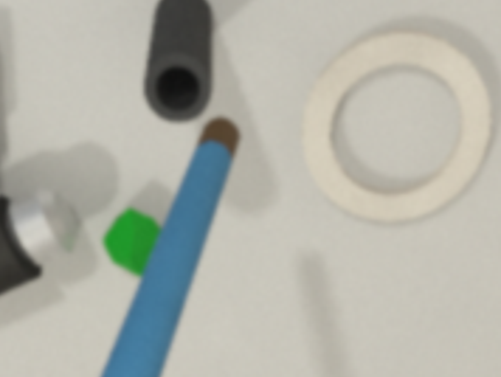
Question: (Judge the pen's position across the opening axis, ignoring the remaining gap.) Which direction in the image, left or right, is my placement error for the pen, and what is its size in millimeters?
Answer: Right, 9 mm
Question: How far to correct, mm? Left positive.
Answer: 9 mm
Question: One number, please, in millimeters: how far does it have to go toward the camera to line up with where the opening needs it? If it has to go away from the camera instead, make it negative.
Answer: +2 mm
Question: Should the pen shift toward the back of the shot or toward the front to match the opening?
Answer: Toward the front
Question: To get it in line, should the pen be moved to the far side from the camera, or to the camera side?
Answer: To the camera side, 2 mm.
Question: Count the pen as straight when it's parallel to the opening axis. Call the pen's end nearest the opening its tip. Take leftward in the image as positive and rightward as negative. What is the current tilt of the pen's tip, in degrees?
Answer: -7°
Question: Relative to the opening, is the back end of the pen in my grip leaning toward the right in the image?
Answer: No
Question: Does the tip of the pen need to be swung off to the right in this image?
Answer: No.
